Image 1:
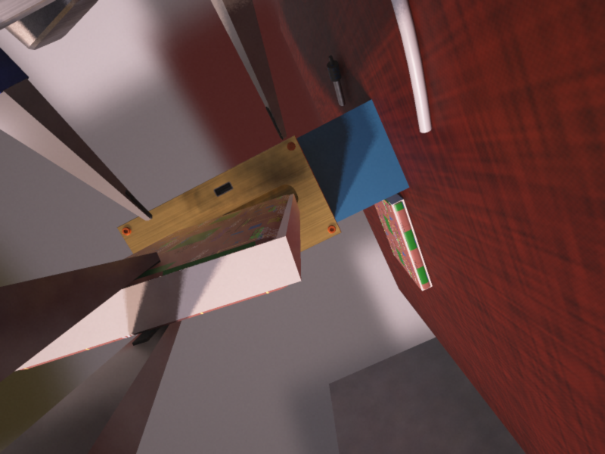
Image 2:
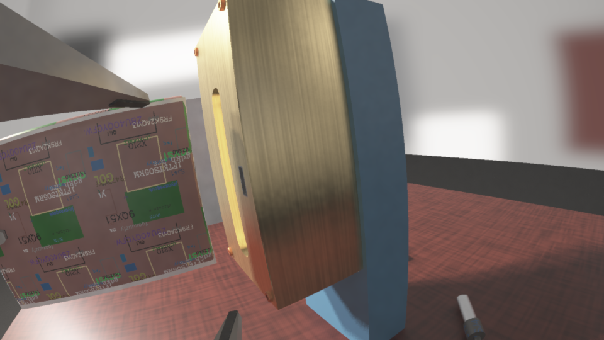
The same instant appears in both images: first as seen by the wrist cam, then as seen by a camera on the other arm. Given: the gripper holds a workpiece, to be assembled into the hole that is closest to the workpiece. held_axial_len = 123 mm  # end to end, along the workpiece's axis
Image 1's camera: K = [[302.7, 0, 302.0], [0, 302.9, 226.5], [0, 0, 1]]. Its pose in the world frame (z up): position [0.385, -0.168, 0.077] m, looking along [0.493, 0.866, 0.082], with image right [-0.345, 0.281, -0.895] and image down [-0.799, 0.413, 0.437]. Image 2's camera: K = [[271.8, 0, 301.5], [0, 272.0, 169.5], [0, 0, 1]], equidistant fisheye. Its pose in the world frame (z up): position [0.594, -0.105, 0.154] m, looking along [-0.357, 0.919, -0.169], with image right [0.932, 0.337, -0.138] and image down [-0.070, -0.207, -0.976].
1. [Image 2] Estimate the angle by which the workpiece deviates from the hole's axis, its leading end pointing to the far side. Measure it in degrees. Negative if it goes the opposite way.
-1
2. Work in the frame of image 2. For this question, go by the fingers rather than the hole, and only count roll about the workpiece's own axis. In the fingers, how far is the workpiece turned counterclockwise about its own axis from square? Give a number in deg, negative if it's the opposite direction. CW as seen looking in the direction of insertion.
0
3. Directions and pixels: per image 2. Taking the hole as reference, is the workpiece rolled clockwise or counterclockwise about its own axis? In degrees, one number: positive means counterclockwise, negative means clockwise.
-8
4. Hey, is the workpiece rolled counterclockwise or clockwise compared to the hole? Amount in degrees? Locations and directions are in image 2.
Clockwise, 8°
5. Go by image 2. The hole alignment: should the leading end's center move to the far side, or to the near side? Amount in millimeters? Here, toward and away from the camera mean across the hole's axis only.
Far side, 0.8 mm
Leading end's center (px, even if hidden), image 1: (234, 223)
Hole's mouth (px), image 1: (240, 220)
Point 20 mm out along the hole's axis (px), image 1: (234, 225)
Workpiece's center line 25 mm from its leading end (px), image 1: (226, 231)
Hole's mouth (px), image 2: (227, 175)
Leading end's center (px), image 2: (196, 183)
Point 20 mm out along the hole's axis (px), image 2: (190, 184)
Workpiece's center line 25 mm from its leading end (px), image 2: (148, 195)
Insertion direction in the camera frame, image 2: [0.85, -0.20, 0.49]
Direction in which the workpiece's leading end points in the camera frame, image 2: [0.86, -0.21, 0.47]
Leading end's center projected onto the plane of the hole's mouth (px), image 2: (228, 176)
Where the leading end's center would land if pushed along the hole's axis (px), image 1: (240, 219)
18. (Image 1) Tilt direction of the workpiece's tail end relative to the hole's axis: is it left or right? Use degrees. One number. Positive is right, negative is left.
1
